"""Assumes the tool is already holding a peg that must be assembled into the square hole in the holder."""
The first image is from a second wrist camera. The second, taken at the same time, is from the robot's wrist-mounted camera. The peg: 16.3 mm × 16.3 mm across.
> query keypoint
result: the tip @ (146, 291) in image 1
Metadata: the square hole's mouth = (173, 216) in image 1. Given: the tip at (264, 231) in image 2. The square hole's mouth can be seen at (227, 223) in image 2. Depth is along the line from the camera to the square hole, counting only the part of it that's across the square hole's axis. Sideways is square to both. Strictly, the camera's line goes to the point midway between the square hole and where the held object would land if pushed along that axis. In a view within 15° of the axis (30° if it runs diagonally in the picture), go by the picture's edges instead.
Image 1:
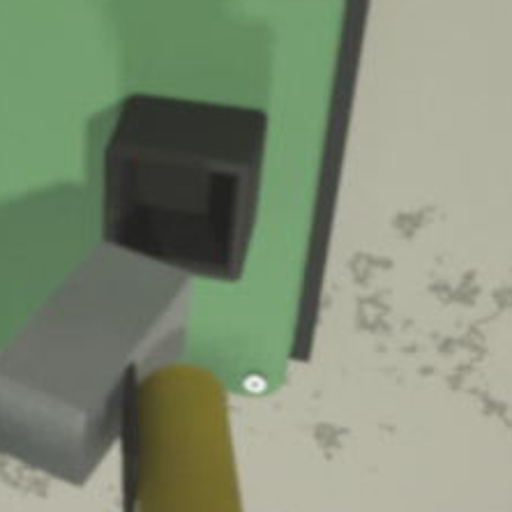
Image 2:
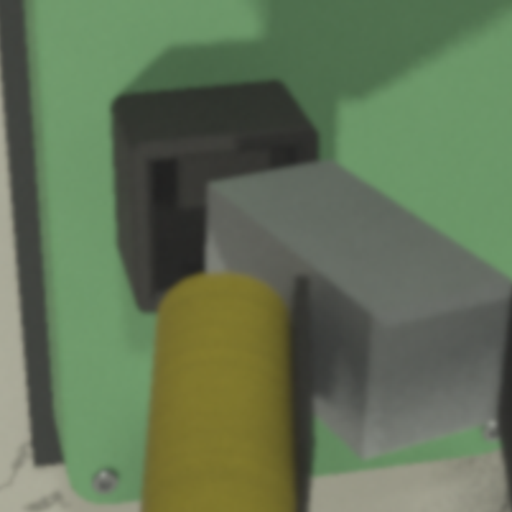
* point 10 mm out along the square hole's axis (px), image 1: (161, 252)
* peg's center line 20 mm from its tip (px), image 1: (86, 366)
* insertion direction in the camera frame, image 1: [0.27, -0.65, 0.71]
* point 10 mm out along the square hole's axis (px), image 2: (245, 259)
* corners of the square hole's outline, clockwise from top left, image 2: (153, 164), (298, 149), (296, 279), (157, 295)
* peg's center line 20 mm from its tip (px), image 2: (354, 304)
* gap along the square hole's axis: 14 mm
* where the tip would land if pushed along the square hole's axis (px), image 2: (238, 183)
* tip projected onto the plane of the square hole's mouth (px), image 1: (163, 241)

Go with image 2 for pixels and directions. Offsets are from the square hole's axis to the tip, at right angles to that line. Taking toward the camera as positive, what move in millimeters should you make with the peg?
-4 mm

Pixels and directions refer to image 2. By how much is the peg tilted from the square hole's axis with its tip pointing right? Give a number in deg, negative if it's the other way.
-14

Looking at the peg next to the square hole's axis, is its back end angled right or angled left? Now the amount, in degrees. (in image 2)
14 degrees right

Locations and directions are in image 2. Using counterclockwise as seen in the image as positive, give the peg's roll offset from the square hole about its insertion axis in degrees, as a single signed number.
-2

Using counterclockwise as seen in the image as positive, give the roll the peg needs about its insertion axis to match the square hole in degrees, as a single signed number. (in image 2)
2

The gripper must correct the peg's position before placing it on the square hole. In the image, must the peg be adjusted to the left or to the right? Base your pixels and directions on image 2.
To the left

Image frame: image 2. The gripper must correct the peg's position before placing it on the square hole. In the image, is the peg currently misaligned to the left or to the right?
To the right

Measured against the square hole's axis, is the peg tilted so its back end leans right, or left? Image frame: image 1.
left
